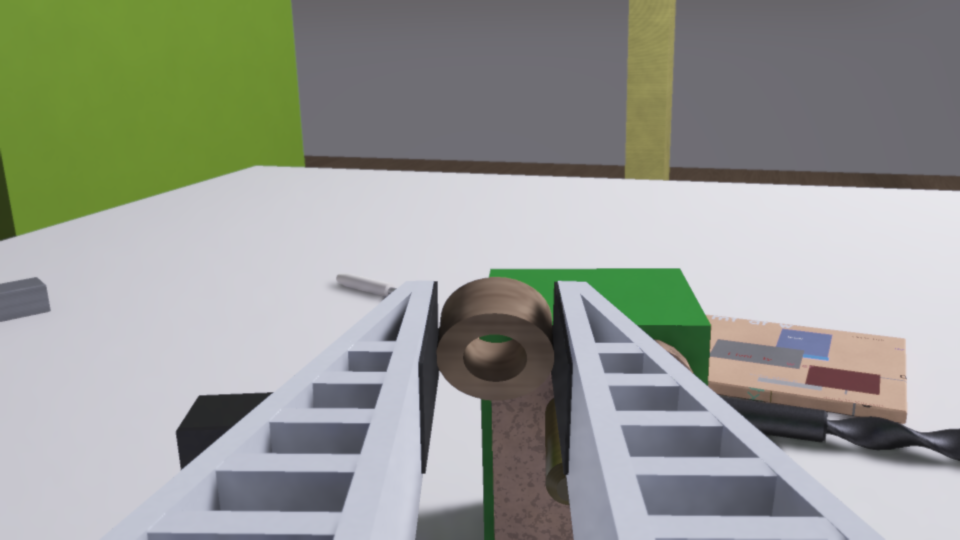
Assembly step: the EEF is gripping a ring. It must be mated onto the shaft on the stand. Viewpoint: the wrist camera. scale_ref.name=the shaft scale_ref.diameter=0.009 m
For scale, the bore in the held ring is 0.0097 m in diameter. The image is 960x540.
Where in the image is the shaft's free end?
x=570, y=489
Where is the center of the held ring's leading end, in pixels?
x=496, y=320
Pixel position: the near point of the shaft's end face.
x=571, y=476
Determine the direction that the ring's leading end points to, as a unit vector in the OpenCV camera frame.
[0.03, -0.59, 0.80]
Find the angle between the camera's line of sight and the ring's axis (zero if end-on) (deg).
40 degrees
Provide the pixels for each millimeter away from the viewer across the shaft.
4.9
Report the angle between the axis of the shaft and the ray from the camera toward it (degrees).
31 degrees
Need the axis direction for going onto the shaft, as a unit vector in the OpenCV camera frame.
[0.07, -0.28, 0.96]
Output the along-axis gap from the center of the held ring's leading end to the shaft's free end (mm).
9 mm
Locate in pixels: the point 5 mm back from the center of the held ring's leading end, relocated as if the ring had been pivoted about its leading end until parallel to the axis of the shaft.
x=494, y=331
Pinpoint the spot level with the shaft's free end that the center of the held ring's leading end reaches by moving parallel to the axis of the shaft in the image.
x=498, y=302
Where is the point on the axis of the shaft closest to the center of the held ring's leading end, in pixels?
x=572, y=516
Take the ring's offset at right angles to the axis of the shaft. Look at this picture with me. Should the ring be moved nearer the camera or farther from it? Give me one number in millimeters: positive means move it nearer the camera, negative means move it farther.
-35 mm
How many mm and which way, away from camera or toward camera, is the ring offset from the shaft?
35 mm toward the camera.
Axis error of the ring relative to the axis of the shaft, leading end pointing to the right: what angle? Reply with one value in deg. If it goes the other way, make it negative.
-2
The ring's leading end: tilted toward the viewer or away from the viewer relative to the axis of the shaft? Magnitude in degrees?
Toward, 20 degrees
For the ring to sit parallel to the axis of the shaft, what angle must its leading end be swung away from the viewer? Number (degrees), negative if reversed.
20
